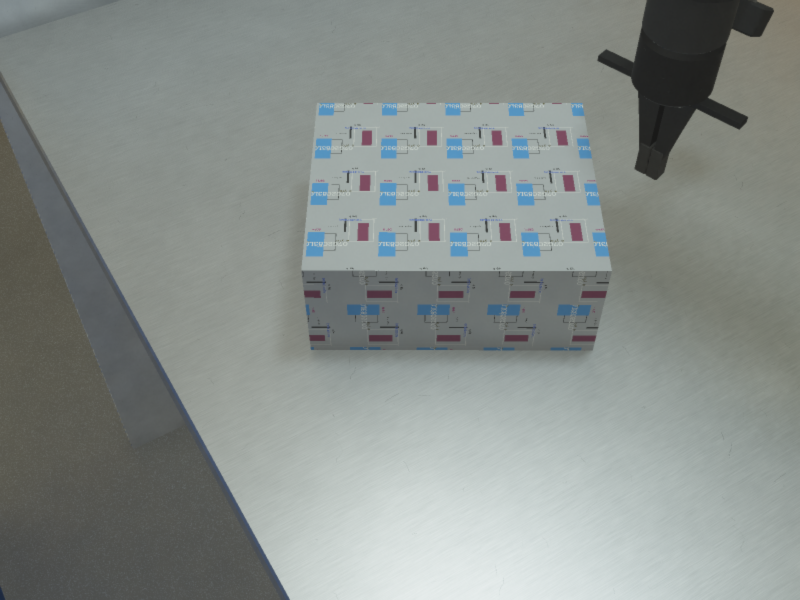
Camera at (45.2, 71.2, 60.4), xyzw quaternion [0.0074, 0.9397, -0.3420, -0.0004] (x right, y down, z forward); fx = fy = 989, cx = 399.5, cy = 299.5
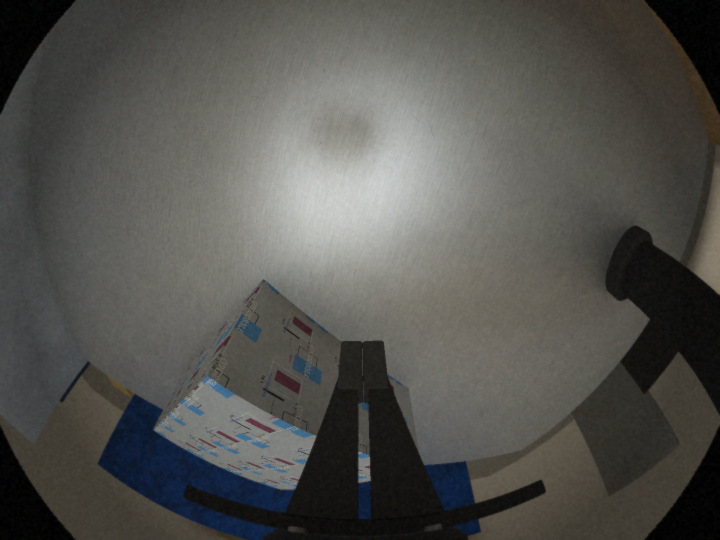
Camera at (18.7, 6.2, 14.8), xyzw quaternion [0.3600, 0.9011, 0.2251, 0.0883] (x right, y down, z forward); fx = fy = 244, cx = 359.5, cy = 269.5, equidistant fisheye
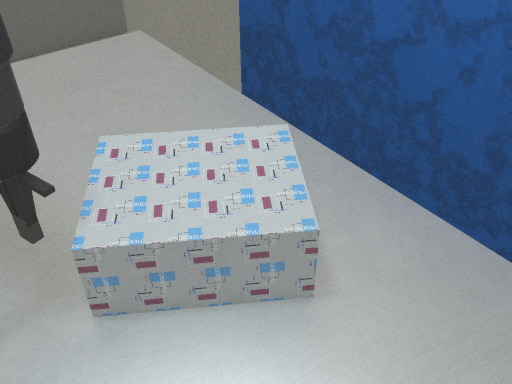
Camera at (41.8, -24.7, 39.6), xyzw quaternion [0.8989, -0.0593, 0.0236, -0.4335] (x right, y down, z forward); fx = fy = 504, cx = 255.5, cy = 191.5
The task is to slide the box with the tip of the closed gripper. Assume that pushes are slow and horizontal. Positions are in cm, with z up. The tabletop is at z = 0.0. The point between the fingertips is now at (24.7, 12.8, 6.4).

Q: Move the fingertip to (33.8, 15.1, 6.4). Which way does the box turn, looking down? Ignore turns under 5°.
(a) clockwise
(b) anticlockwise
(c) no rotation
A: c

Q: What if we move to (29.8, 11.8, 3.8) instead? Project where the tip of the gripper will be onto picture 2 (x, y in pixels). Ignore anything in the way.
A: (296, 347)

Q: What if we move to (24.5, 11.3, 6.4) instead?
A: (344, 331)

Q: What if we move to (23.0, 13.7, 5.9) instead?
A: (400, 333)

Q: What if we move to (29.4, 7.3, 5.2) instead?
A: (235, 318)

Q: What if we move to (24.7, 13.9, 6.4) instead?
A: (377, 360)

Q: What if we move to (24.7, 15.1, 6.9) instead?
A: (392, 376)

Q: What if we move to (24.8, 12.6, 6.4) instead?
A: (359, 348)

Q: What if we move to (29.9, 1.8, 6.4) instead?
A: (149, 271)
